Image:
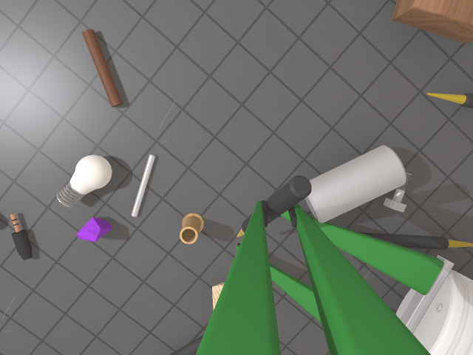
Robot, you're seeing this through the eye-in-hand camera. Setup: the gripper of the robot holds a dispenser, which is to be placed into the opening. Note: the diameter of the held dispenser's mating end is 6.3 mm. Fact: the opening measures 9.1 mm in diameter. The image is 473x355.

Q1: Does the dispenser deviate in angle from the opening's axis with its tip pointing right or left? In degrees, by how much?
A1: Left, 9°
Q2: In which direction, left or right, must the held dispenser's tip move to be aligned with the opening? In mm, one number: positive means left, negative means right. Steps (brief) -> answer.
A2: Tip at (237,236), opening at (188,235)
Gap along the axis ≈ 6.1 mm
Pushed straight in, it lands at (237,233)
Its miss has a component of 47.9 px right
Scale that way ≈ 1.52 px/mm
Offset = 47.9 / 1.52 = 31.5 mm
=> 31.5
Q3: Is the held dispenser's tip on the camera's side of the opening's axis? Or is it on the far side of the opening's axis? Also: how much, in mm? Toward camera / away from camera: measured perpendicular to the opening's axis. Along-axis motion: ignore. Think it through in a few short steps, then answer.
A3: Tip at (237,236), opening at (188,235)
Gap along the axis ≈ 6.1 mm
Pushed straight in, it lands at (237,233)
Its miss has a component of 9.1 px towards the camera
Scale that way ≈ 1.46 px/mm
Offset = 9.1 / 1.46 = 6.2 mm
=> Camera's side, 6.2 mm
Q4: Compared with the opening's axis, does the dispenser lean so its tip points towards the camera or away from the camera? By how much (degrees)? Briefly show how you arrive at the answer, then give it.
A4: Tip at (237,236)
50 mm back along its center line: (261,217)
If it were straight, that would be at (239,268)
The difference has a component of 48.7 px towards the camera
At about 1.88 px/mm, that's 48.7 / 1.88 = 25.9 mm
Its tail end leans asin(25.9 / 50) = 31° that way, so its tip points away from the camera
=> Away, 31°
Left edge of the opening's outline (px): (181,234)
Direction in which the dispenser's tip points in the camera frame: [-0.25, 0.35, 0.90]
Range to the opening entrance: 24.1 cm
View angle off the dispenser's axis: 19°
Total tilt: 33°
